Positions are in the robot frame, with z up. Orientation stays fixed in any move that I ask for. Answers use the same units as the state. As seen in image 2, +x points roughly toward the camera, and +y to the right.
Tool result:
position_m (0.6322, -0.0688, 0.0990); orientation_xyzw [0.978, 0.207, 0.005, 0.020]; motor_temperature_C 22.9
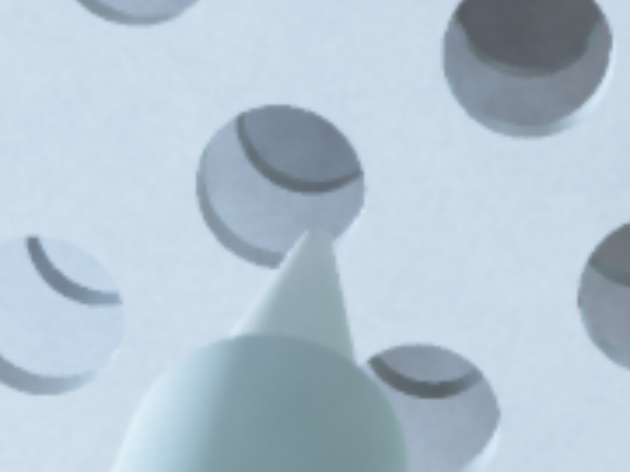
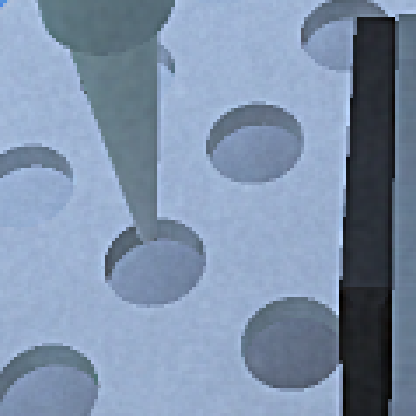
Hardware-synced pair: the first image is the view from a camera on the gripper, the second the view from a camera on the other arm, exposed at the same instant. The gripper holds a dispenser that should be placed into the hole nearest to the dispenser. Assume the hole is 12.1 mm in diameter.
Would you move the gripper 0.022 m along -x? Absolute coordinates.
(0.6102, -0.0688, 0.0990)

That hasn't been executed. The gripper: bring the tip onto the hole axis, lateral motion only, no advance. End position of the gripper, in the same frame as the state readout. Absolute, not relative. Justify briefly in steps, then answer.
Now at (0.6322, -0.0688, 0.0990)
Move by (-0.0037, -0.0004, 0.0000)
x: 0.6322 - 0.0037 = 0.6285
y: -0.0688 - 0.0004 = -0.0692
z: 0.0990 + 0.0000 = 0.0990
Answer: (0.6285, -0.0692, 0.0990)
